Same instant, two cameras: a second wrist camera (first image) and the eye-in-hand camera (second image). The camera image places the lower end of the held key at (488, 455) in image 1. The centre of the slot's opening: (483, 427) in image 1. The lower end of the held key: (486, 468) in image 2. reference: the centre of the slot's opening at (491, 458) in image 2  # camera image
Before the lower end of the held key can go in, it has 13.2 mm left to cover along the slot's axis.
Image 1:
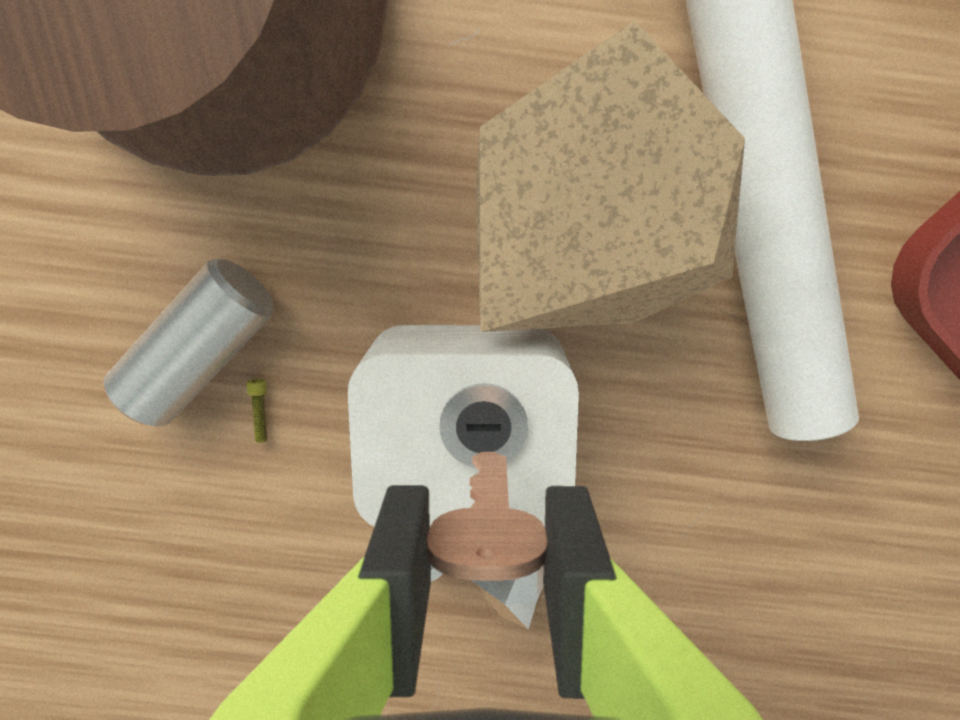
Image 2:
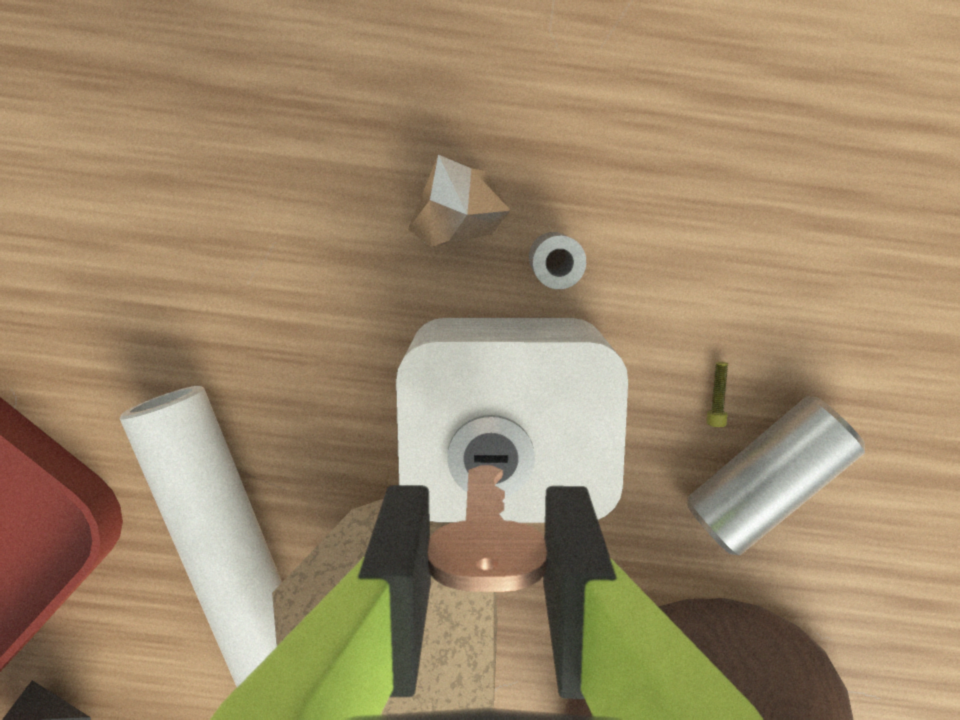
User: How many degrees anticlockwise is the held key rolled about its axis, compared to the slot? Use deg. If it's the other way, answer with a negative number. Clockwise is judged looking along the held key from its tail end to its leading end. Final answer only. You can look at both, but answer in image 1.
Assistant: 0
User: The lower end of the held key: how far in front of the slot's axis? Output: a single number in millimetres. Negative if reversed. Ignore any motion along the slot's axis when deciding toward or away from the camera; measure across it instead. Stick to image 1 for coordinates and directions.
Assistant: -2.4
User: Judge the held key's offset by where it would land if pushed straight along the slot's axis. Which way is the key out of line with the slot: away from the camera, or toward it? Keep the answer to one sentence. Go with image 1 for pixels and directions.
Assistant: It is out of line away from the camera.
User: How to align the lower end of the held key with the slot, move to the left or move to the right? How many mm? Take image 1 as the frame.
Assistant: 1.2 mm left
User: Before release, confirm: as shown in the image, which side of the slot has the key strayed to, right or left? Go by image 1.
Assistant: Right
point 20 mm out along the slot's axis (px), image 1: (483, 456)
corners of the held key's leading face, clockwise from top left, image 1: (482, 451), (493, 451), (493, 458), (482, 458)
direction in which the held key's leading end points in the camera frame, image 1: [0.01, -0.27, 0.96]
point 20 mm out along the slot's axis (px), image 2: (491, 488)
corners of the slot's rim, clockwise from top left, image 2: (473, 454), (508, 455), (508, 462), (473, 462)
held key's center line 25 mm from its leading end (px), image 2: (486, 512)
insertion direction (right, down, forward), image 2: [0.01, -0.24, 0.97]
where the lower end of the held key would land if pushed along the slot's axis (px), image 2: (486, 450)
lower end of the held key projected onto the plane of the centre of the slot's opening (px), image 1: (488, 436)
